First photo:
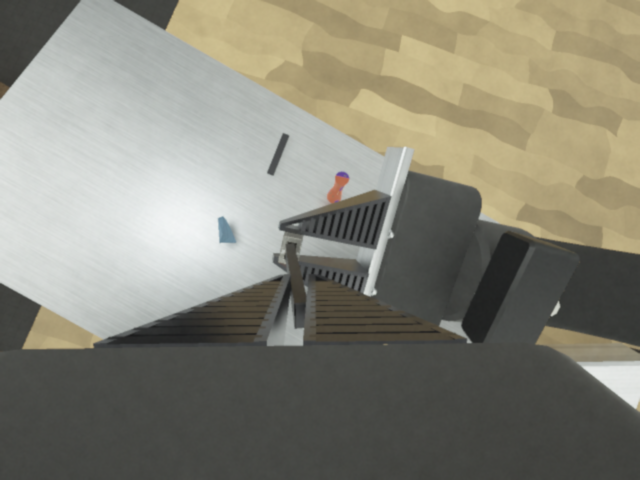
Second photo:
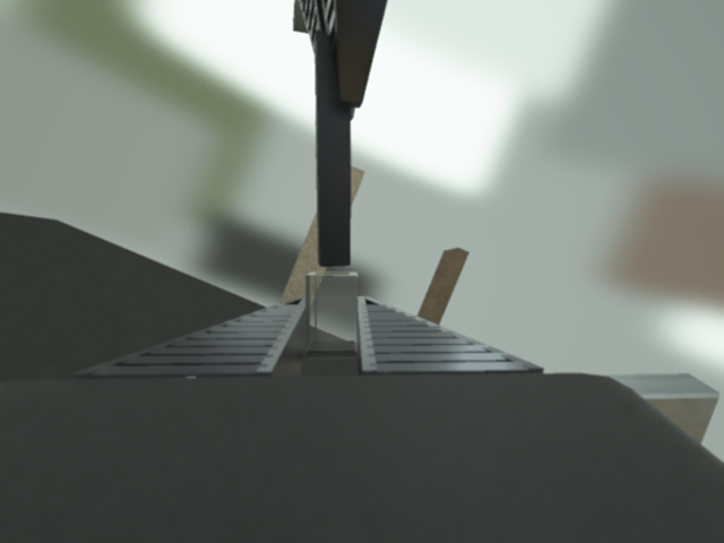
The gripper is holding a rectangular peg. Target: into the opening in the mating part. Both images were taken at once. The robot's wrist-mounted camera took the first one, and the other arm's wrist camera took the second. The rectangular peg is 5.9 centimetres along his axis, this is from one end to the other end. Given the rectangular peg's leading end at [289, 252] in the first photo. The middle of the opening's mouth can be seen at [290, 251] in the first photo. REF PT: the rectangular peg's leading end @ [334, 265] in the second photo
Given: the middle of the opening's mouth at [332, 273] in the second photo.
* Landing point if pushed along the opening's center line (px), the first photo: [290, 250]
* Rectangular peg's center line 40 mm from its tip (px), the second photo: [333, 115]
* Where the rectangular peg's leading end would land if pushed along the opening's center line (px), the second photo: [334, 273]
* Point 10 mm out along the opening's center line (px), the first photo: [288, 257]
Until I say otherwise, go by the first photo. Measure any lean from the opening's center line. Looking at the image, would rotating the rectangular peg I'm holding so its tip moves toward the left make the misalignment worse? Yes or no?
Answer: Yes
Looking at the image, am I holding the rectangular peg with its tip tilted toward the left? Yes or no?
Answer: Yes
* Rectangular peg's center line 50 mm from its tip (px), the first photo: [298, 302]
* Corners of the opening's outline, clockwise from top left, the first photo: [286, 241], [297, 243], [293, 261], [283, 259]
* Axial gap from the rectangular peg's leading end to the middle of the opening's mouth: 2.4 mm
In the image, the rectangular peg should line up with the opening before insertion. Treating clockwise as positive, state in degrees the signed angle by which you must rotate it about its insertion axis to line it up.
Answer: +12°
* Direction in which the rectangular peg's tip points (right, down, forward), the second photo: [-0.02, 0.97, 0.23]
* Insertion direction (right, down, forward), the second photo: [-0.01, 1.00, 0.09]
